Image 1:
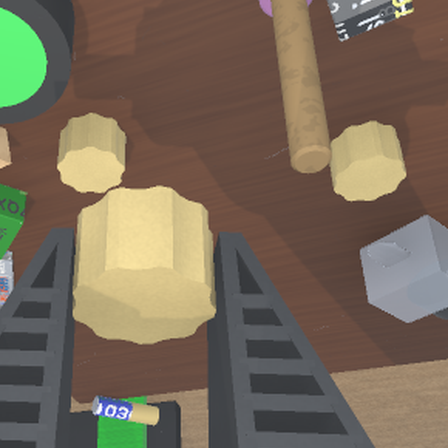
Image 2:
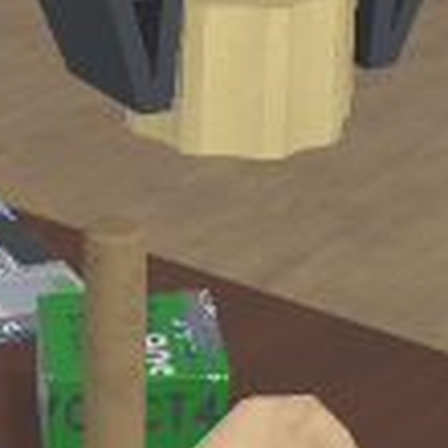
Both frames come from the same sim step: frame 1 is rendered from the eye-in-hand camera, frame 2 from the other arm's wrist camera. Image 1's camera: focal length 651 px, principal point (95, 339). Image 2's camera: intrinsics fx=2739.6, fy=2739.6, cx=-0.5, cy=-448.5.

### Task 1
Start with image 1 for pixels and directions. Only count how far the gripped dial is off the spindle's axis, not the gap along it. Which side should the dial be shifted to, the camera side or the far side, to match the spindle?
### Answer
The camera side, 13 mm.

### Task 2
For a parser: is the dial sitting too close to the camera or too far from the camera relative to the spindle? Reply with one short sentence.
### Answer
It is too far from the camera.

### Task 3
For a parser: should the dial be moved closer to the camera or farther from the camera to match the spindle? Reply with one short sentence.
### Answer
It should be moved closer to the camera.

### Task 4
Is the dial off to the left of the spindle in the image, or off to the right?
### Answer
It's off to the left.

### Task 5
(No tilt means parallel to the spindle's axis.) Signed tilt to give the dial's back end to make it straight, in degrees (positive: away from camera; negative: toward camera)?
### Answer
+1.8°

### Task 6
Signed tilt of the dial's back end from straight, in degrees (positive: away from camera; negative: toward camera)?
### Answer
-1.8°
